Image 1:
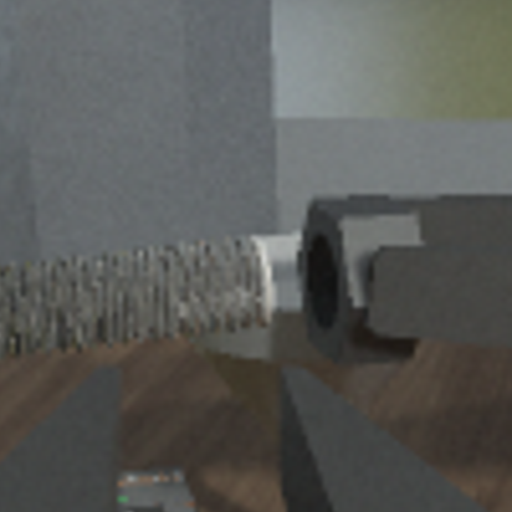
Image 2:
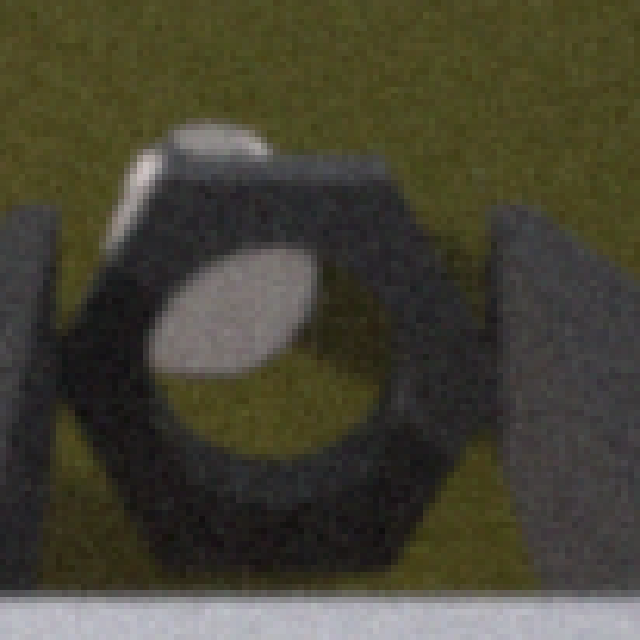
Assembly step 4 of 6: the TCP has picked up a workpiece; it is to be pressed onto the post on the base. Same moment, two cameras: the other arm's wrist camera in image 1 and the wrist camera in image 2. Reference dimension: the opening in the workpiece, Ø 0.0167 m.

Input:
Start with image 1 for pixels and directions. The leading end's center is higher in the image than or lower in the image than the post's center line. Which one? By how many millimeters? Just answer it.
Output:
2 mm lower
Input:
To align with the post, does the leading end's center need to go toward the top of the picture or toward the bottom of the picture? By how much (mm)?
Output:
2 mm up
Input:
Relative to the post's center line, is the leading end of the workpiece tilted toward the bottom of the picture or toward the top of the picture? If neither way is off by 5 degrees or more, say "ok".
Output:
ok
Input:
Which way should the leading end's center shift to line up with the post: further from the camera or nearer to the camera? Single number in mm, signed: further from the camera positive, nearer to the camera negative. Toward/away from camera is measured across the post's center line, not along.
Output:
-5
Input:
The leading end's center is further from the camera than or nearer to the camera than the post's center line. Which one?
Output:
further
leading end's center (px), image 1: (322, 282)
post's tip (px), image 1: (260, 280)
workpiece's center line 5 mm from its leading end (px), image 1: (350, 279)
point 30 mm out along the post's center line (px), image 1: (431, 259)
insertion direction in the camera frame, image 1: [-0.97, 0.12, -0.19]
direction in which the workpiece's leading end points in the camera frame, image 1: [-0.98, 0.08, -0.21]
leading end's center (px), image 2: (271, 339)
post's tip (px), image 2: (211, 275)
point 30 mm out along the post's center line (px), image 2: (213, 331)
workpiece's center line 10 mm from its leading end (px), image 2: (275, 367)
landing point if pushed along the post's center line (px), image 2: (267, 316)
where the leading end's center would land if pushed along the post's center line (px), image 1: (254, 290)
